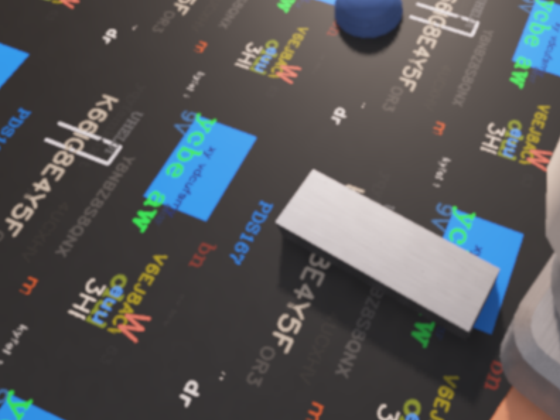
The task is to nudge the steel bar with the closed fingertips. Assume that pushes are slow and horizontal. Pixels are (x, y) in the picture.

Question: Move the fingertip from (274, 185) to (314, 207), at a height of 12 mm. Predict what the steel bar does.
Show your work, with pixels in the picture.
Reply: In the picture, it goes mostly right.
The center of mass is at (386, 251).
The push's line passes through the center of mass.
Pushing right, through the center of mass, slides it with almost no turn.
Answer: It slides along with almost no turn.
